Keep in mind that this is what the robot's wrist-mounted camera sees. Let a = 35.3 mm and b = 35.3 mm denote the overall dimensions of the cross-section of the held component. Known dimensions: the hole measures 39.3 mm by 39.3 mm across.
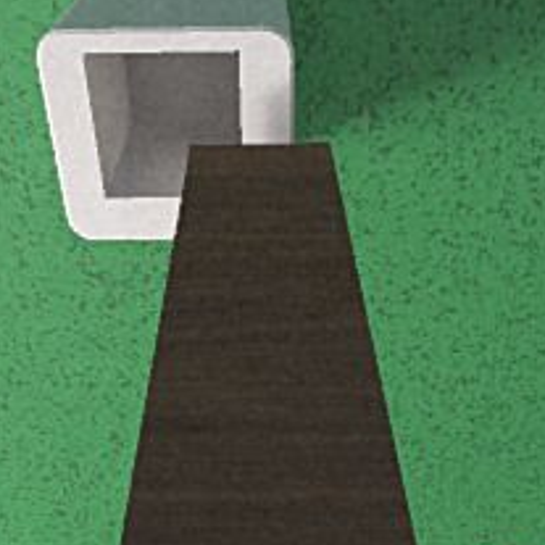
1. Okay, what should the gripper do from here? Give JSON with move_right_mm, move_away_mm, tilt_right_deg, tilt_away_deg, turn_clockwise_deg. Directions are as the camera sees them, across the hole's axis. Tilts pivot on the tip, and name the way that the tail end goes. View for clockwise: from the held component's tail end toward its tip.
{"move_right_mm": -26.9, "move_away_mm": -13.1, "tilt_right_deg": 0, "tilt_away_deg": 0, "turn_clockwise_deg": 0}

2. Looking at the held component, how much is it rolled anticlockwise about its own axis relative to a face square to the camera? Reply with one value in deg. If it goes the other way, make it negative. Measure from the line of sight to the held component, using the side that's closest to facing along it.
0
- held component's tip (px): (261, 207)
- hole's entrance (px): (167, 129)
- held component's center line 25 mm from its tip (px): (262, 254)
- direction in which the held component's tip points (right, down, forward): [-0.01, -0.61, 0.79]
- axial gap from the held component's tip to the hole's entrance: 12.9 mm
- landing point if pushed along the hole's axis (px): (261, 187)
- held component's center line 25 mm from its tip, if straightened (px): (262, 254)
